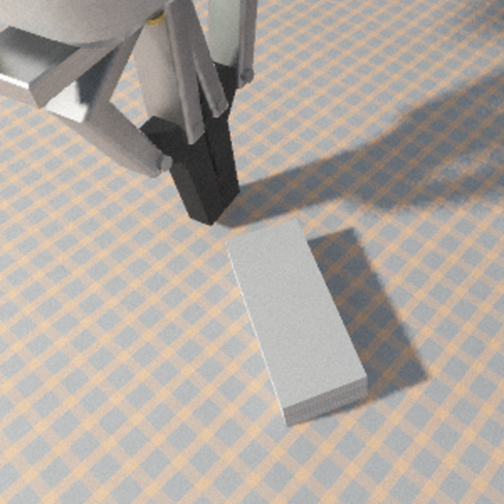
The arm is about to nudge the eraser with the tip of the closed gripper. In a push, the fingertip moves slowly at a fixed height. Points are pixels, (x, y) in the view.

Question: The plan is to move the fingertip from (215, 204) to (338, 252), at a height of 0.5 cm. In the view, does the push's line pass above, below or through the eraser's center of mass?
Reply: Above it

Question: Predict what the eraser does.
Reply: It slides, and turns clockwise by about 30° (seen from above).
